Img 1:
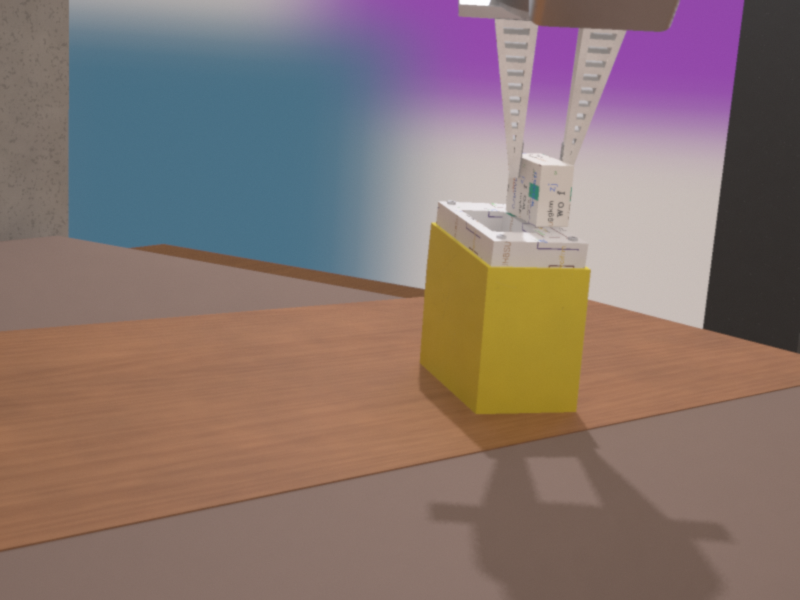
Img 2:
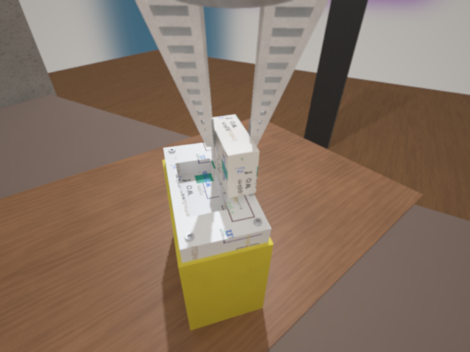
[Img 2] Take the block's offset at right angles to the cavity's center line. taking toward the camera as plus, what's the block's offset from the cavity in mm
-8 mm
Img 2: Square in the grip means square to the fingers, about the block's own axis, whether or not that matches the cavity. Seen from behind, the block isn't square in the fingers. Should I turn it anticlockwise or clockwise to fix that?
clockwise
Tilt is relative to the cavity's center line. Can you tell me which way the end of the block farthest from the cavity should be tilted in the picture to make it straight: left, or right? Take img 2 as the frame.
Right
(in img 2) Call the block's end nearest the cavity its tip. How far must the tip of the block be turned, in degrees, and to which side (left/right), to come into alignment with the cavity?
2 degrees, left
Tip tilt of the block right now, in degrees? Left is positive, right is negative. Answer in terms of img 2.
-2°
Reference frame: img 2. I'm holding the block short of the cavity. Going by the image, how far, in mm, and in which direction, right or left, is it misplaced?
20 mm, right
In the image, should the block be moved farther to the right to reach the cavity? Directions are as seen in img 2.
No
